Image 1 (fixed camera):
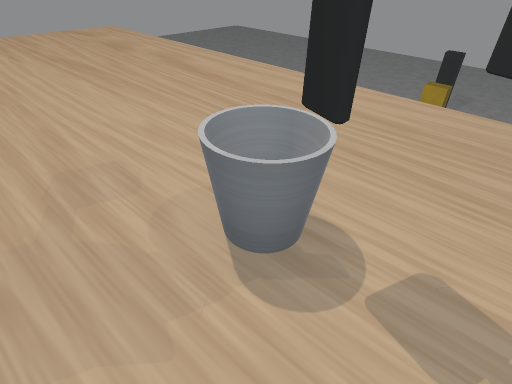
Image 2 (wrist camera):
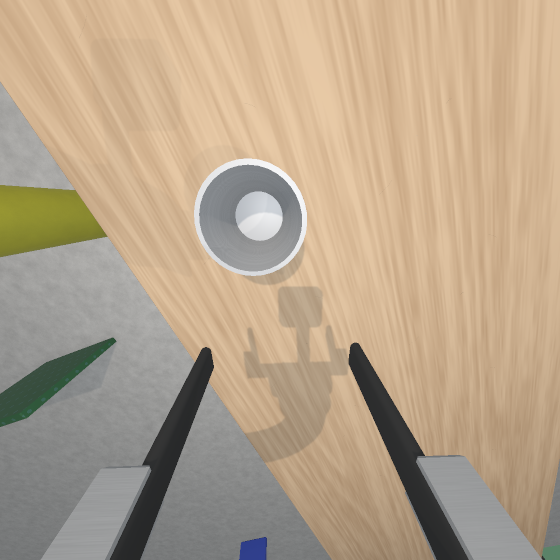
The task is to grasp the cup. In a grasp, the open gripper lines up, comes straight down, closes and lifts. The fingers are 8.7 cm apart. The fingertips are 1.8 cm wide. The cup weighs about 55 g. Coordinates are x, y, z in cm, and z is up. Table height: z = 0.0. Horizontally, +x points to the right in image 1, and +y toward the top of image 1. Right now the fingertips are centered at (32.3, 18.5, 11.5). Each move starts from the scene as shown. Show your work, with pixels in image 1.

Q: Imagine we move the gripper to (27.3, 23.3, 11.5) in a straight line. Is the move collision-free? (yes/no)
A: Path of the gripper's tip: (430, 92) to (280, 56)
Height above the table: 11.5 cm to 11.5 cm
Nothing is in the way.
Answer: yes

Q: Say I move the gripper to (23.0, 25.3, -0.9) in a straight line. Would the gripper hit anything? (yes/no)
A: Path of the gripper's tip: (430, 92) to (208, 226)
Height above the table: 11.5 cm to -0.9 cm
After 9.1 cm, a finger hits the cup at (333, 128).
Answer: yes

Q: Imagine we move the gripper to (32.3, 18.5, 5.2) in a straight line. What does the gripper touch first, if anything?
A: Path of the gripper's tip: (430, 92) to (385, 229)
Height above the table: 11.5 cm to 5.2 cm
Nothing is in the way.
Answer: Nothing
